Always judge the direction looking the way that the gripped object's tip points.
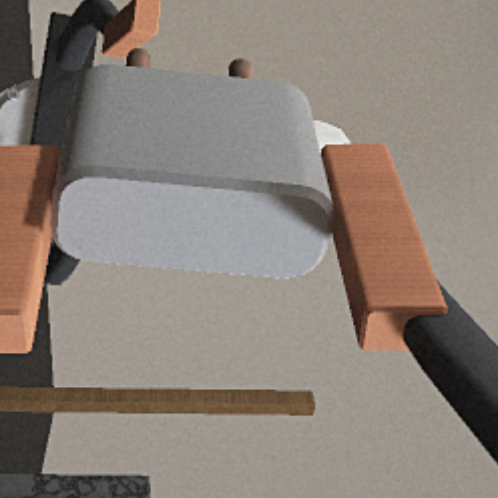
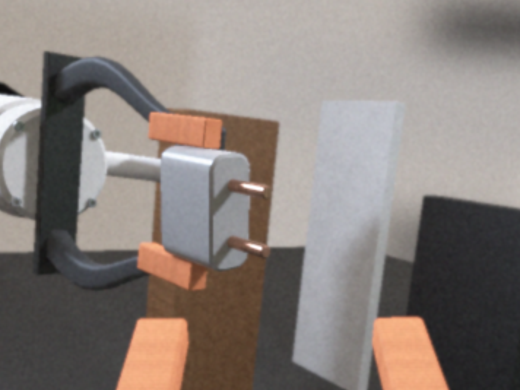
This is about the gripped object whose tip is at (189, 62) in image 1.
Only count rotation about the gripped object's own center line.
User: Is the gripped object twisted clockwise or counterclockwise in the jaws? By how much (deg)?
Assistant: 7 deg clockwise

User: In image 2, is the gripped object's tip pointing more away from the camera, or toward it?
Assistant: toward
